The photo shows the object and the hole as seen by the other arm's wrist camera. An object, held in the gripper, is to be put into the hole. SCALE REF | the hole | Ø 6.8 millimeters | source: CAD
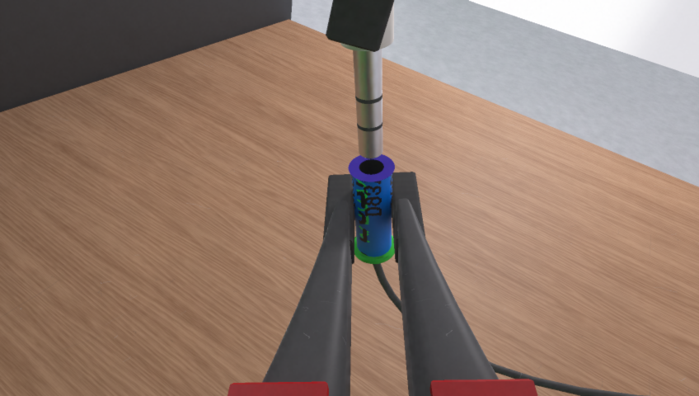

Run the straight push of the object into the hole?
Yes. It's lined up and straight, so push it straight in.
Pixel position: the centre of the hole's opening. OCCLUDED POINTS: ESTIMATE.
[371, 166]
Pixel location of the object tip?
[370, 153]
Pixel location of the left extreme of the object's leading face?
[362, 154]
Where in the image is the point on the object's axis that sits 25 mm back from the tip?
[367, 62]
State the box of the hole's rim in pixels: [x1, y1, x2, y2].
[359, 159, 383, 174]
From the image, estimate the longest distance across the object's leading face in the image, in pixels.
17 px
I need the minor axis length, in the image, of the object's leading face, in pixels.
10 px
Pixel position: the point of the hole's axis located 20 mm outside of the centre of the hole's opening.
[369, 100]
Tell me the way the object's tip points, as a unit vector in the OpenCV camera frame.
[0.06, 0.74, 0.67]
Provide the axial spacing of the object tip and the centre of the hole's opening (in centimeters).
0.42 cm
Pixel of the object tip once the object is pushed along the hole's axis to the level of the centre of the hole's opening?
[371, 166]
